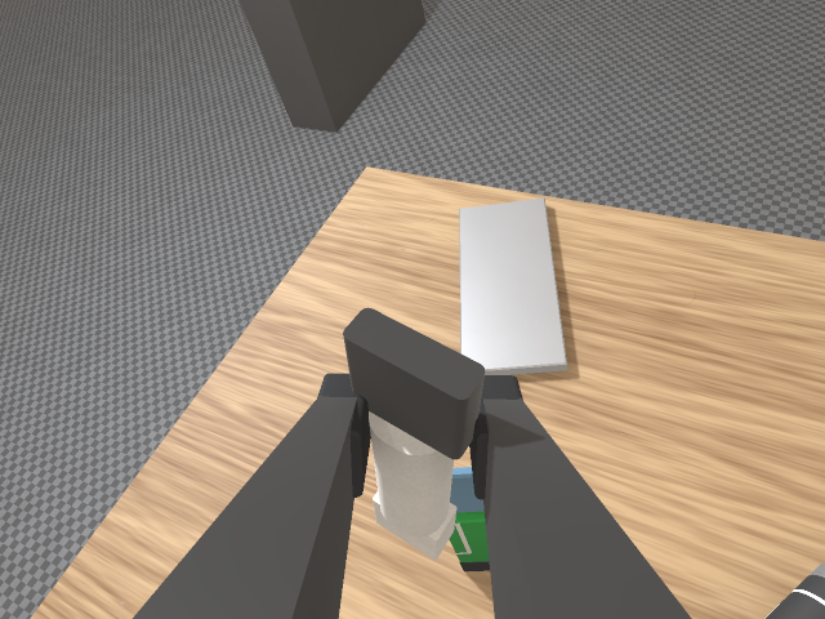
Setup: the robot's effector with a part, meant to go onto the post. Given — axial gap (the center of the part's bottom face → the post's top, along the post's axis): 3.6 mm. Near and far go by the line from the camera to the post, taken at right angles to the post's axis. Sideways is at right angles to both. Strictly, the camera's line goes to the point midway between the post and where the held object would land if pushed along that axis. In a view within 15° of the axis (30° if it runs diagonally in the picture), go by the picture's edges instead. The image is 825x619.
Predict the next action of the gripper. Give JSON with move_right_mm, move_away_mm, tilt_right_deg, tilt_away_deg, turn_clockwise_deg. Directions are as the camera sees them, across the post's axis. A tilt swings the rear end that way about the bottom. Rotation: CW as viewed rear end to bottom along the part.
{"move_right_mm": 15.0, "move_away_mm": 9.6, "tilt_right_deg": -10, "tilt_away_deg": 5, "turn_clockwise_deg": -32}
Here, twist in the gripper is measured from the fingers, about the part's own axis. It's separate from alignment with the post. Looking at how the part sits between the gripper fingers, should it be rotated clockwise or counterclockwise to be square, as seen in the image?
Counterclockwise
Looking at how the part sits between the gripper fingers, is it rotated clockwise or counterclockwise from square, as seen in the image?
Clockwise
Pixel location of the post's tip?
(455, 471)
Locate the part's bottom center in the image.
(414, 525)
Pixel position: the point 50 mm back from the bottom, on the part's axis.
(413, 429)
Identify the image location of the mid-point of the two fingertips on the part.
(420, 403)
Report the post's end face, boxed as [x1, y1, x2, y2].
[436, 467, 474, 475]
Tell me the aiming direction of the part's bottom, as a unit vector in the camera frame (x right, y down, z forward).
[0.01, 0.61, 0.79]
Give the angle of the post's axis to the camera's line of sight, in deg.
26°
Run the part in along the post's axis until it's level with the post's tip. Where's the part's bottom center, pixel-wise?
(417, 531)
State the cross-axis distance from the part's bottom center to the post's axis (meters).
0.0178 m
